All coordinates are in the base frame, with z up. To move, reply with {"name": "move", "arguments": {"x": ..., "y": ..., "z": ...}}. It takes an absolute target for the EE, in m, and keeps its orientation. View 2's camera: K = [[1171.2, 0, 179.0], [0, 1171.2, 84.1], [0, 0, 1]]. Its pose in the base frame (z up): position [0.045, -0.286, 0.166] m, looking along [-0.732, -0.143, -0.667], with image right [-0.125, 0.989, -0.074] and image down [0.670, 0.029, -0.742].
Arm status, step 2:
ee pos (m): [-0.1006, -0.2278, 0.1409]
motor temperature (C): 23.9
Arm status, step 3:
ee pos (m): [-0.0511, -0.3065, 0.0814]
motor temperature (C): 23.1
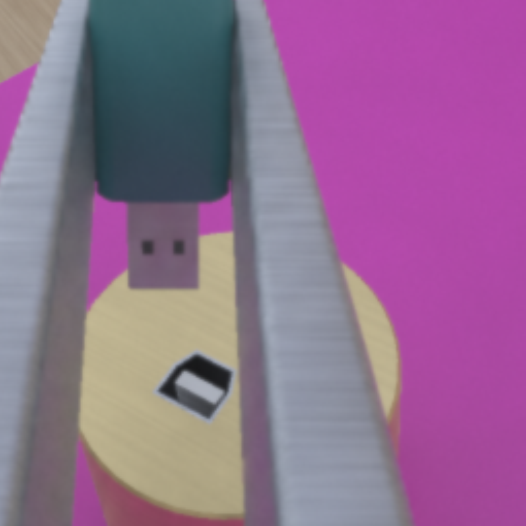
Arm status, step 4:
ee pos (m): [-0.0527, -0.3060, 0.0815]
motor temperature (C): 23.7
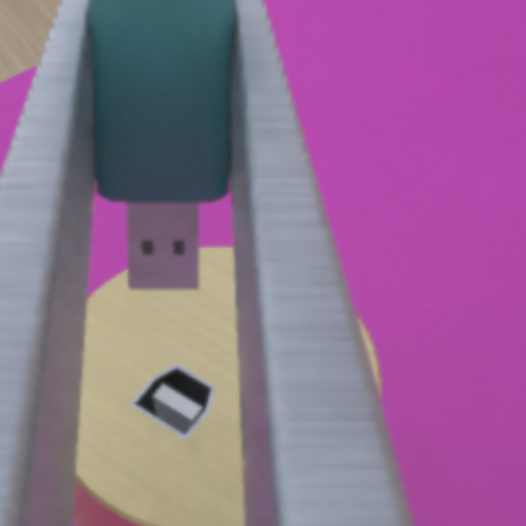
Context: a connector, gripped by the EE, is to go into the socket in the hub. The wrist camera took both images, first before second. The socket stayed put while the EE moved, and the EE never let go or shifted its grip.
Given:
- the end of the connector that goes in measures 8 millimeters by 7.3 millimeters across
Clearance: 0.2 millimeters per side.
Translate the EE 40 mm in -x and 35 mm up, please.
{"name": "move", "arguments": {"x": -0.0927, "y": -0.3060, "z": 0.1165}}

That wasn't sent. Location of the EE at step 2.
[-0.1006, -0.2278, 0.1409]
